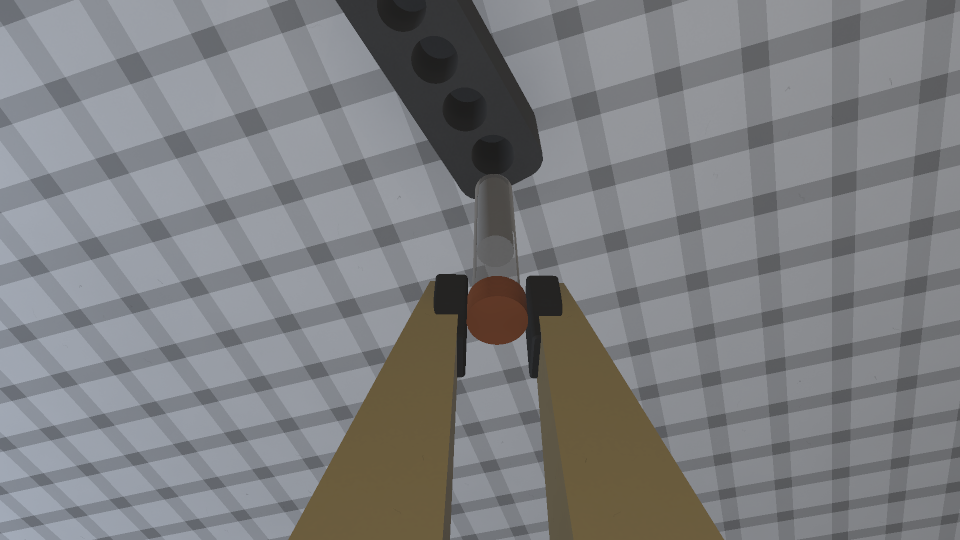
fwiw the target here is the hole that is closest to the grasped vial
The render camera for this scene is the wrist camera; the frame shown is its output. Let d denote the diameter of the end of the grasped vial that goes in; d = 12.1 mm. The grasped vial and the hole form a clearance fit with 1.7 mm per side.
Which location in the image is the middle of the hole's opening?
[492, 155]

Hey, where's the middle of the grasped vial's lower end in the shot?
[493, 189]

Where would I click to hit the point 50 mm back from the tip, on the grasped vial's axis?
[496, 275]

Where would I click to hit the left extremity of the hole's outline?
[471, 156]

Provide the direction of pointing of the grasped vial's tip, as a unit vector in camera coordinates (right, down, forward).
[0.01, -0.55, 0.83]

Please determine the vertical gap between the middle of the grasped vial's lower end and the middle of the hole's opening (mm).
23.6 mm

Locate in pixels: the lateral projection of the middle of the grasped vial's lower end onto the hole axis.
[493, 184]

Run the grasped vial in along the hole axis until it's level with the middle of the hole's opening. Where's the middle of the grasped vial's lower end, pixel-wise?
[492, 160]

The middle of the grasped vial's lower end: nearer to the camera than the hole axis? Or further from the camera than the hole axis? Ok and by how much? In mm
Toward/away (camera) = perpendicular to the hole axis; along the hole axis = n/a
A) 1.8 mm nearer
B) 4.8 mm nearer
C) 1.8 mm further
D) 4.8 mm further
C

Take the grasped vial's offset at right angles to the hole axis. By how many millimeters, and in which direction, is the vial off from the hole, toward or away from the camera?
1.8 mm away from the camera
